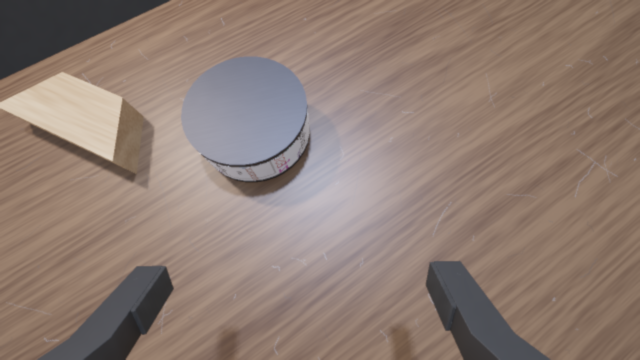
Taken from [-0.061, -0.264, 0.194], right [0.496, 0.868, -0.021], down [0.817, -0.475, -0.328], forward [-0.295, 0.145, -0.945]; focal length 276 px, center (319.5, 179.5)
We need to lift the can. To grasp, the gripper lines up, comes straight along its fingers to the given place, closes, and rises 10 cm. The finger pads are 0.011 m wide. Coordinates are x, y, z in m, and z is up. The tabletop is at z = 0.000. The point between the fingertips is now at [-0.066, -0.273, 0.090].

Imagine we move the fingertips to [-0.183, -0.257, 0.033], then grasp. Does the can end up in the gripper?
Yes

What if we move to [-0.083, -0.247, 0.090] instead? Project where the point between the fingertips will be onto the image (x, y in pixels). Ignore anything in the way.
[336, 200]

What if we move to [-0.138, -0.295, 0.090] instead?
[169, 144]
